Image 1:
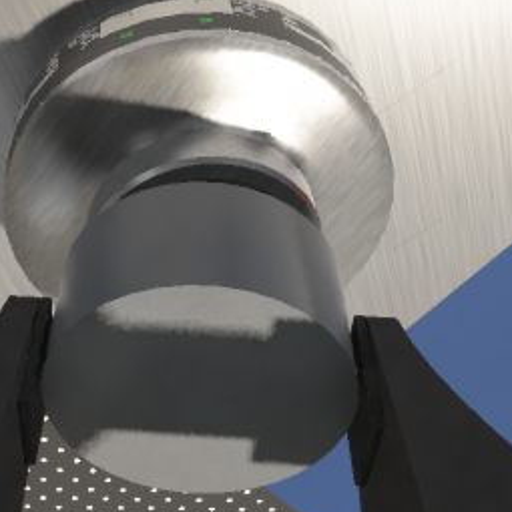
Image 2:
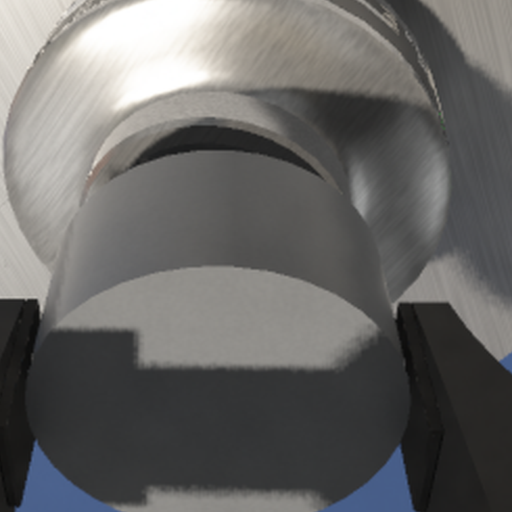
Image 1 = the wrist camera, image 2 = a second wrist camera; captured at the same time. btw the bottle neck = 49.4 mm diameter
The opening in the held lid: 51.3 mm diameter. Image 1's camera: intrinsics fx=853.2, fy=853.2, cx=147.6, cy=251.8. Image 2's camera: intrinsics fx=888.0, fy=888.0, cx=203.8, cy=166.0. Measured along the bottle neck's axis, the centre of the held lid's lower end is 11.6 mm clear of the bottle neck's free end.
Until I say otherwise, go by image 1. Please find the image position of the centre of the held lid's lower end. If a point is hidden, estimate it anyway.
(200, 293)

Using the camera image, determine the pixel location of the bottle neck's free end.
(205, 257)

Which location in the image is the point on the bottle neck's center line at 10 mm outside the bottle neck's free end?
(209, 290)

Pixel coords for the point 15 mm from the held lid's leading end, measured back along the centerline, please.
(198, 349)

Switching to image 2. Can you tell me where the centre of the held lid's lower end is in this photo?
(217, 285)

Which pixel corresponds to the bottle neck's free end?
(212, 239)

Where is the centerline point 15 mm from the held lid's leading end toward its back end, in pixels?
(217, 350)

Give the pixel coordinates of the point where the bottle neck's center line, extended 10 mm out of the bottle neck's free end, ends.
(206, 275)

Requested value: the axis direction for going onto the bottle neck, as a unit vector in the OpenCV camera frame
[0.12, -0.55, 0.83]

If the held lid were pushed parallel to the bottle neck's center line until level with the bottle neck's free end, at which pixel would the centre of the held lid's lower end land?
(224, 243)

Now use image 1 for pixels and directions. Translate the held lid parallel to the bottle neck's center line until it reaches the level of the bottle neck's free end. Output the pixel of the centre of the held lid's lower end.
(195, 255)

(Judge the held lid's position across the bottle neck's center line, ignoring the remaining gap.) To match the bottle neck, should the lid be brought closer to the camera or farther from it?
Farther

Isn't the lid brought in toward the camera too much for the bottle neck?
Yes

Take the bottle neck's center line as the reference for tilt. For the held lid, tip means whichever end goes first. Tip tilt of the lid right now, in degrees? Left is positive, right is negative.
-6°

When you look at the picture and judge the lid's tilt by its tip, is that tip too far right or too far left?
The tip is too far right.

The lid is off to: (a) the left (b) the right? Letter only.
a

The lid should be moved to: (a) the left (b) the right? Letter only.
b

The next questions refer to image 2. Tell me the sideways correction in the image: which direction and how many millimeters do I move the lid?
Left, 2.2 mm

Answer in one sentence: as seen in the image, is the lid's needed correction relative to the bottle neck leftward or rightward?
Its needed correction is leftward.
